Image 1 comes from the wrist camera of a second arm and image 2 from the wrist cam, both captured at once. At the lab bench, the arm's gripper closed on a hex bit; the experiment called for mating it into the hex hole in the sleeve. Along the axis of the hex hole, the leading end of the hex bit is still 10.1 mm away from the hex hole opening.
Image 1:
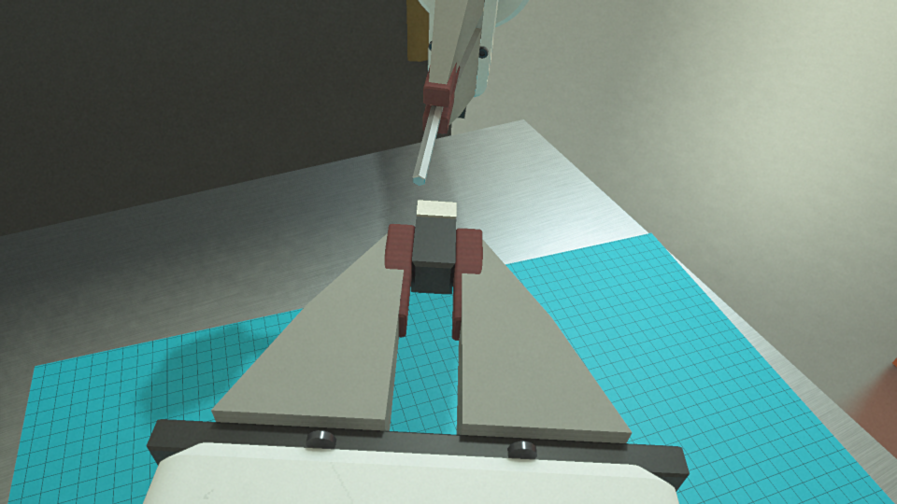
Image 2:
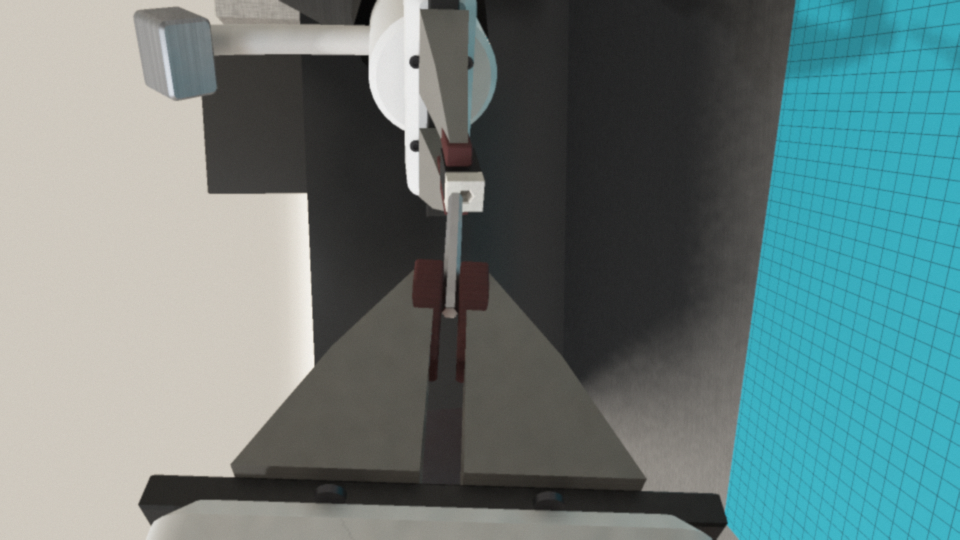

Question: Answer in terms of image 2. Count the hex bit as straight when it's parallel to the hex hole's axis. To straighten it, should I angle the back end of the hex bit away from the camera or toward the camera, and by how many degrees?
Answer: Toward the camera, 4.3 degrees

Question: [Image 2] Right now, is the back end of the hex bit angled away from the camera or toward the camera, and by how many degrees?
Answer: Away from the camera, 4.3 degrees

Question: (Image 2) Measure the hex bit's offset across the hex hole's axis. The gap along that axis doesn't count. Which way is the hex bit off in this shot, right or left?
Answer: It's off to the left.

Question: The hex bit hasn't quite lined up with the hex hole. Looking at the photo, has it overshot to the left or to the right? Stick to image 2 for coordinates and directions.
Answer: It has overshot to the left.

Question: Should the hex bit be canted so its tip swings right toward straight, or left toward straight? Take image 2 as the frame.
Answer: Left

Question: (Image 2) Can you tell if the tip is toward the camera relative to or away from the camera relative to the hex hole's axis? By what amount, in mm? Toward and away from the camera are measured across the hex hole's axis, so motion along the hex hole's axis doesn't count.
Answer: Toward, 6.4 mm

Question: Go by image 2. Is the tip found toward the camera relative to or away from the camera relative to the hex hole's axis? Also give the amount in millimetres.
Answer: Toward, 6.4 mm
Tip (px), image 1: (418, 181)
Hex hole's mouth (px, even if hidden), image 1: (436, 217)
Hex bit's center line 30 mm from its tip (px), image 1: (435, 115)
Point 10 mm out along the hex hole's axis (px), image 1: (437, 194)
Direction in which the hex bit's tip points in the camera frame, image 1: [-0.14, 0.77, -0.63]
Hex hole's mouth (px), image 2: (465, 196)
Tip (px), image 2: (455, 197)
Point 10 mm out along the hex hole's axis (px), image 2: (469, 213)
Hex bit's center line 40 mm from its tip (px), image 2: (450, 297)
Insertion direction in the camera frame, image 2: [-0.14, -0.58, 0.80]
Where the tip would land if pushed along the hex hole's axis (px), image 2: (451, 180)
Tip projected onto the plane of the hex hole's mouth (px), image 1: (416, 203)
